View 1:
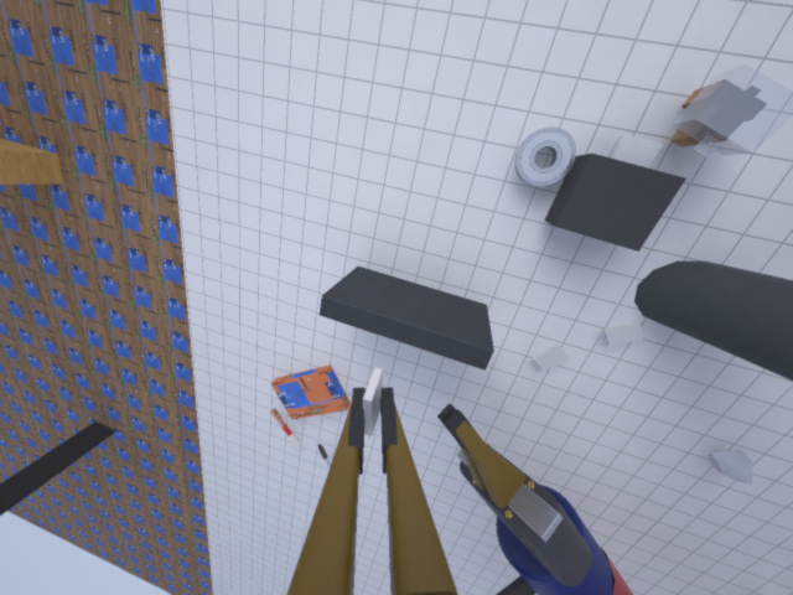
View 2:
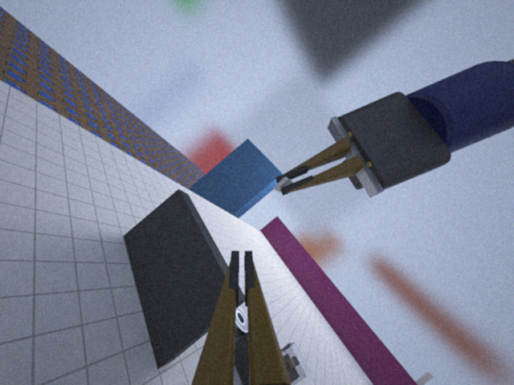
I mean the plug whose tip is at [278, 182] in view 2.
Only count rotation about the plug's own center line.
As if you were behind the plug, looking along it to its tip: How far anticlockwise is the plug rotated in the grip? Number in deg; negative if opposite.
-17

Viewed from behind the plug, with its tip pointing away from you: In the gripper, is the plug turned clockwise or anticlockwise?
clockwise

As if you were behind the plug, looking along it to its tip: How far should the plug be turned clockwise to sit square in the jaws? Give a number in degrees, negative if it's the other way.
-17

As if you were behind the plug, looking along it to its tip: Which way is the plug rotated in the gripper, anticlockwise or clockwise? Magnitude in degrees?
clockwise, 17 deg
